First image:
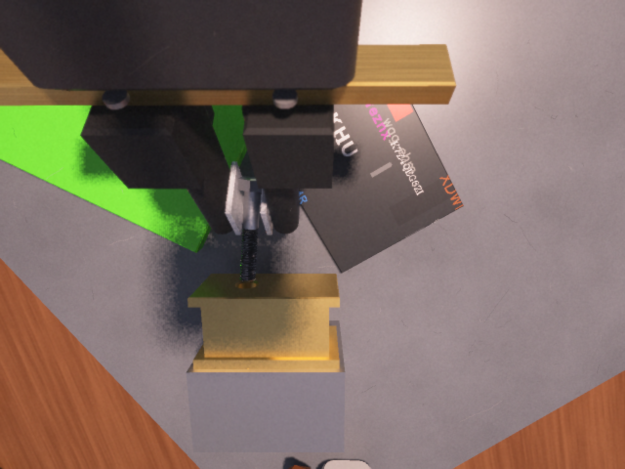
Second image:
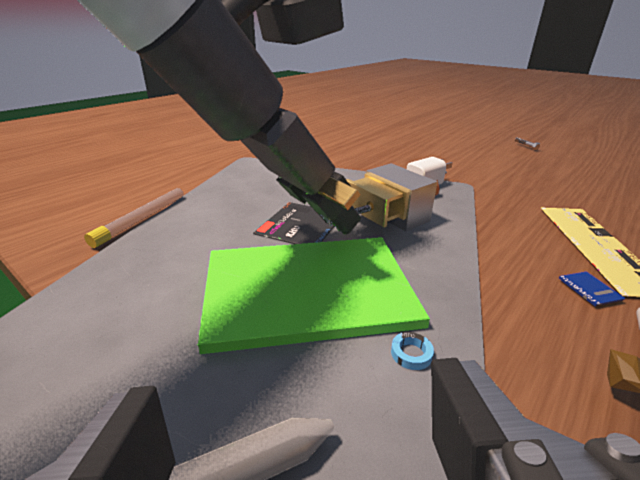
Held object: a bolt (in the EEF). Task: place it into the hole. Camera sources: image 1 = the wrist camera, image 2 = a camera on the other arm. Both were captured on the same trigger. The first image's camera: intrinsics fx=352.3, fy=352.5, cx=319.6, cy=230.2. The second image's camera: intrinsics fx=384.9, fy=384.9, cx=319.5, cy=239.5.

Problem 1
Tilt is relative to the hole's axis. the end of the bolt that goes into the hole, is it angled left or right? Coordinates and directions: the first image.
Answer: left
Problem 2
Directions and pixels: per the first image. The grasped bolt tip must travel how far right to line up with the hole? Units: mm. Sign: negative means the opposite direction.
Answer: -0.2
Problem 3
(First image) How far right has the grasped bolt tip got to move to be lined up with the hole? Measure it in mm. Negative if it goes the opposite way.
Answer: -0.2
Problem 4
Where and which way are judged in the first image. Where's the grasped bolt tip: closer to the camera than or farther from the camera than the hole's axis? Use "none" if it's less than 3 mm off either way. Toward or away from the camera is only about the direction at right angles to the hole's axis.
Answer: none
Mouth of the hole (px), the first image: (247, 284)
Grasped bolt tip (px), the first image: (247, 279)
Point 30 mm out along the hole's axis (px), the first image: (243, 204)
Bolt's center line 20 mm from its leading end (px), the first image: (250, 227)
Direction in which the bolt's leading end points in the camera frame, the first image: [-0.10, 0.97, 0.21]
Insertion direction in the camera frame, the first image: [0.00, 0.98, 0.21]
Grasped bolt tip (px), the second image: (368, 208)
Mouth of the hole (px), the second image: (370, 206)
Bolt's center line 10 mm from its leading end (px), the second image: (359, 210)
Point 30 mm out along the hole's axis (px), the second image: (342, 215)
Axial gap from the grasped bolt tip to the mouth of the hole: 1.6 mm
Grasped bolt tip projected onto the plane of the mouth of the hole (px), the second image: (370, 207)
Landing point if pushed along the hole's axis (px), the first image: (247, 283)
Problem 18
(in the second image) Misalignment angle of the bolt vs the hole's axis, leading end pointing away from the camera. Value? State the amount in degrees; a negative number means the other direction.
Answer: -5
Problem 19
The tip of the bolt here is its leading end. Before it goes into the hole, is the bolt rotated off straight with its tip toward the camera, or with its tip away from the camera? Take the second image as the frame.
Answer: It's rotated with its tip toward the camera.
